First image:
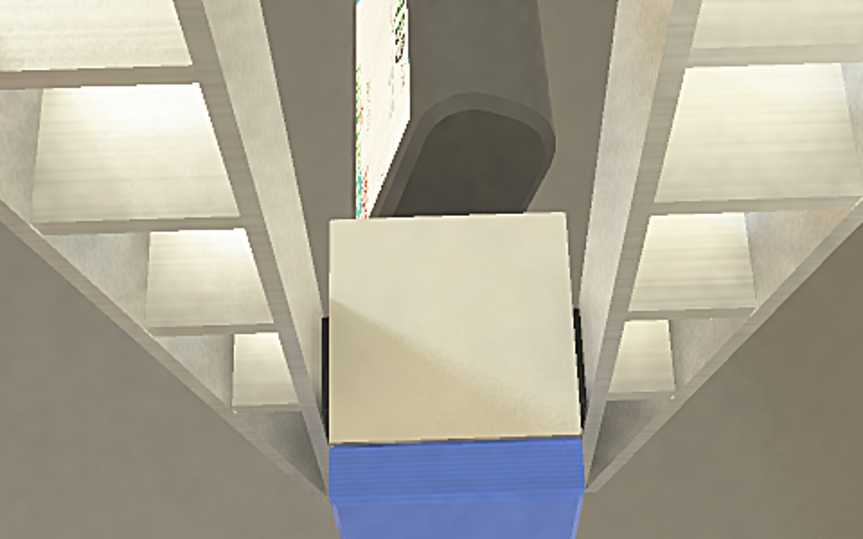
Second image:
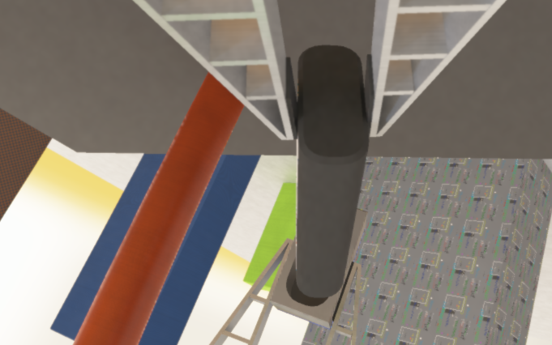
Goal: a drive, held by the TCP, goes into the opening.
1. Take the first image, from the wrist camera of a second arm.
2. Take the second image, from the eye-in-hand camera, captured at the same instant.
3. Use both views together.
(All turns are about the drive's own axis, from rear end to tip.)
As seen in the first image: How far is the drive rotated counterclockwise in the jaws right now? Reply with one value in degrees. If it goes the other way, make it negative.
-1
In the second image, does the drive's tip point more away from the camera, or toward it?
Away
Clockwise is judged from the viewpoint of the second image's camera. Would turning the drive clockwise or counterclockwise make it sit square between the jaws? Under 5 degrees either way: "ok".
ok
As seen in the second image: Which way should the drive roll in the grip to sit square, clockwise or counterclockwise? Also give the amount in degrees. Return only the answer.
1 degree clockwise
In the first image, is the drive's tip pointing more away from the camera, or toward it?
Toward
